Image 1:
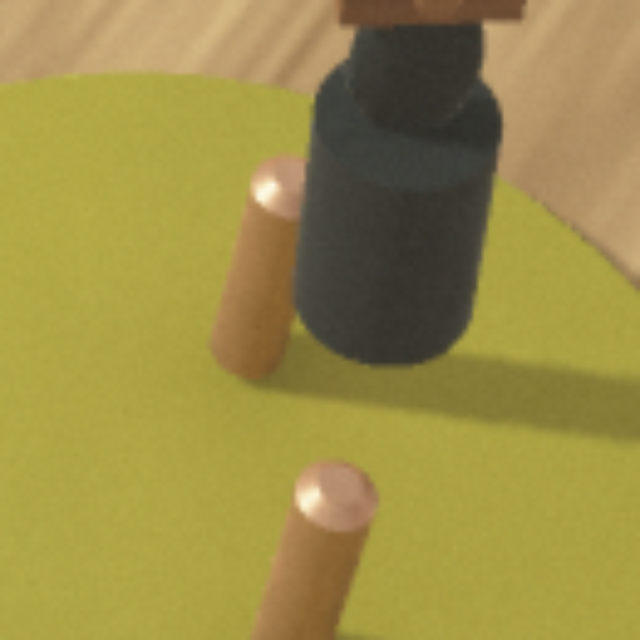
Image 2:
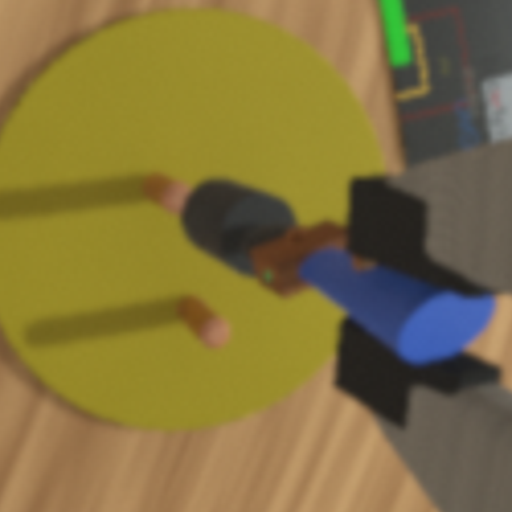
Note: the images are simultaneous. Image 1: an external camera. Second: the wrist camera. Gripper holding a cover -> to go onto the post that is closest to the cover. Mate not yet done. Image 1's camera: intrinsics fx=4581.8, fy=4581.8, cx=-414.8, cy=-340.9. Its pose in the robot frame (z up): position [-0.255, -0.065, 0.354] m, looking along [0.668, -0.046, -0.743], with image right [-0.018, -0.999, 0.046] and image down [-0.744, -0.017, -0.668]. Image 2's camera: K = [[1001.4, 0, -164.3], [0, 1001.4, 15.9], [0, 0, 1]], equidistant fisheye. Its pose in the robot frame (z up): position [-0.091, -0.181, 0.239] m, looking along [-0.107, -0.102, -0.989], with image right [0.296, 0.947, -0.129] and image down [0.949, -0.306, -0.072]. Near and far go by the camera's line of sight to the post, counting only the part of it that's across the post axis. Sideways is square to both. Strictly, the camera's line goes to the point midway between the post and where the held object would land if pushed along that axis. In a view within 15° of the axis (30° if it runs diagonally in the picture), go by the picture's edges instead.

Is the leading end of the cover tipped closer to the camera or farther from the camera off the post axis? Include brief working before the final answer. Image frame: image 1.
Leading end at [382, 297]
30 mm back along its center line: [418, 45]
If it were straight, that would be at [454, 65]
The difference has a component of 9.4 px farther from the camera
At about 10.61 px/mm, that's 9.4 / 10.61 = 0.9 mm
Its back end leans asin(0.9 / 30) = 2° that way, so its leading end points closer to the camera
Final answer: closer
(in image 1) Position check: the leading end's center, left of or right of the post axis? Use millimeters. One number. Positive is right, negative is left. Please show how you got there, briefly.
Leading end at [382, 297], post at [339, 485]
Gap along the axis ≈ 26.7 mm
Pushed straight on, it lands at [325, 480]
Its miss has a component of 15.1 px left
Scale that way ≈ 12.43 px/mm
Offset = 15.1 / 12.43 = 1.2 mm
Final answer: -1.2
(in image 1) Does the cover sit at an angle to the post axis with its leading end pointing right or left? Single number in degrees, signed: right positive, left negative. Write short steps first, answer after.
Leading end at [382, 297]
30 mm back along its center line: [418, 45]
If it were straight, that would be at [454, 65]
The difference has a component of 40.2 px left
At about 13.95 px/mm, that's 40.2 / 13.95 = 2.9 mm
Its back end leans asin(2.9 / 30) = 6° that way, so its leading end points right
Final answer: 6
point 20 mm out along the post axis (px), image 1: [382, 350]
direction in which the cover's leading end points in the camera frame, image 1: [0.03, 0.71, 0.70]
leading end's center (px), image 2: [216, 215]
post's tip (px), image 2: [179, 199]
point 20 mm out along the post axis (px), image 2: [201, 210]
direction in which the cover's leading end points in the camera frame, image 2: [0.04, 0.04, 1.00]
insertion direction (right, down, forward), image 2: [0.13, 0.07, 0.99]
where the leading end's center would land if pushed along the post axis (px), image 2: [185, 199]
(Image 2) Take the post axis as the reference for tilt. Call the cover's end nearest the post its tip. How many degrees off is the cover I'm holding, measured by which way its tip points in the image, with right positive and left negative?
-5°
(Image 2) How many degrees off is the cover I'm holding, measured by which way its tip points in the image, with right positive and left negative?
-5°
